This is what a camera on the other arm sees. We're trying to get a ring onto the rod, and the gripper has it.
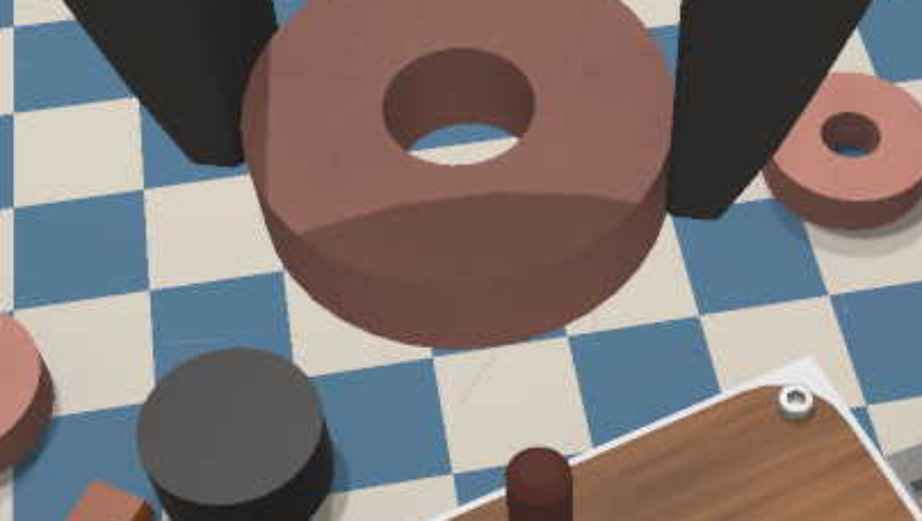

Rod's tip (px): [538, 469]
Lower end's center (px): [467, 179]
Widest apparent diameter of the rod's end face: 42 px
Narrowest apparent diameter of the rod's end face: 37 px
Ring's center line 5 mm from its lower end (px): [462, 140]
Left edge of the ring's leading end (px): [263, 193]
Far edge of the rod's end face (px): [536, 450]
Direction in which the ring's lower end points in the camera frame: [0.00, 0.51, 0.86]
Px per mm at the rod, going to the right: 9.9
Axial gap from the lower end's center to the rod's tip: 37.2 mm
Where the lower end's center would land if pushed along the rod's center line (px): [489, 417]
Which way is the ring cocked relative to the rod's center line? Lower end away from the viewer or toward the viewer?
Away
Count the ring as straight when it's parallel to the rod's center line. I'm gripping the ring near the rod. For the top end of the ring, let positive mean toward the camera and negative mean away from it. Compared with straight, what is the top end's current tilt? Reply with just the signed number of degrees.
2
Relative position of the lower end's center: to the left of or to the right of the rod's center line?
Left
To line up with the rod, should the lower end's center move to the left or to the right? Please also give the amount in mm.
4.6 mm right
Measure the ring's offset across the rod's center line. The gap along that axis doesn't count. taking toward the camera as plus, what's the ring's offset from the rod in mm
-6.6 mm
